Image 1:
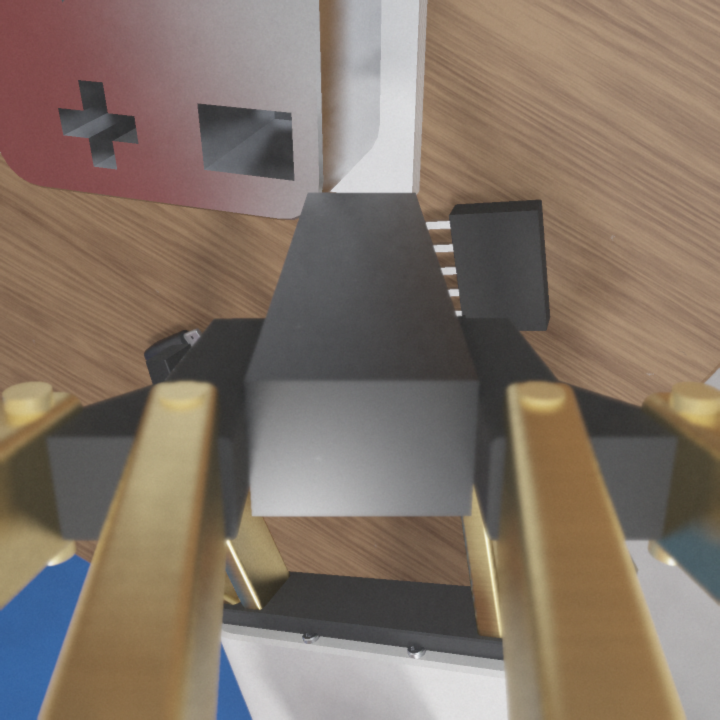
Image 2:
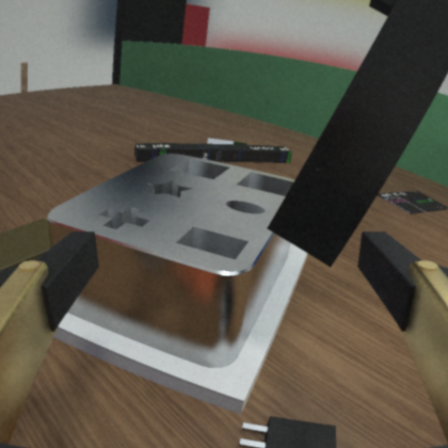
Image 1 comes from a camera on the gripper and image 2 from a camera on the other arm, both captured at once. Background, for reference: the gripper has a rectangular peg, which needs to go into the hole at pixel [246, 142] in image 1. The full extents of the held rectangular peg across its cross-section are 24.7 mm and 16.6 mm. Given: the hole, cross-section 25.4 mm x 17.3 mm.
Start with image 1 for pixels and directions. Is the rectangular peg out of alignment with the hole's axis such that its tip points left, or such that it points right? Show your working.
Tip at (361, 228)
50 mm back along its center line: (361, 291)
If it were straight, that would be at (277, 334)
The difference has a component of 80.0 px right
At about 5.26 px/mm, that's 80.0 / 5.26 = 15.2 mm
Its back end leans asin(15.2 / 50) = 18° that way, so its tip points left
=> Left

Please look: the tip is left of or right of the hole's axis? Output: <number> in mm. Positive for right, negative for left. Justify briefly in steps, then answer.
Tip at (361, 228), hole at (246, 142)
Gap along the axis ≈ 16.0 mm
Pushed straight in, it lands at (381, 203)
Its miss has a component of 134.9 px right
Scale that way ≈ 3.77 px/mm
Offset = 134.9 / 3.77 = 35.8 mm
=> 35.8

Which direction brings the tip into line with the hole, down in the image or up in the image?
Up

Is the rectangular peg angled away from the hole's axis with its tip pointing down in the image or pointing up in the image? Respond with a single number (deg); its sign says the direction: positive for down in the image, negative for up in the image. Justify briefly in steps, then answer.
Tip at (361, 228)
50 mm back along its center line: (361, 291)
If it were straight, that would be at (277, 334)
The difference has a component of 47.6 px up in the image
At about 4.82 px/mm, that's 47.6 / 4.82 = 9.9 mm
Its back end leans asin(9.9 / 50) = 11° that way, so its tip points down in the image
=> 11

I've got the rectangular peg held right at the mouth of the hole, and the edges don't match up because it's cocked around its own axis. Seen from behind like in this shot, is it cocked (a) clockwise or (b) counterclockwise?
b
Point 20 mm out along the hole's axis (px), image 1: (209, 168)
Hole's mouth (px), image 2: (213, 242)
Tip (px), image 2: (300, 241)
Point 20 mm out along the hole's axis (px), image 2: (218, 196)
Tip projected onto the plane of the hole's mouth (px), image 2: (292, 280)

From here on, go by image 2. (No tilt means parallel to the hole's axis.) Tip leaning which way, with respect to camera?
Toward the camera.

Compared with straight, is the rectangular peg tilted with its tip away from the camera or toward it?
It's tilted with its tip toward the camera.
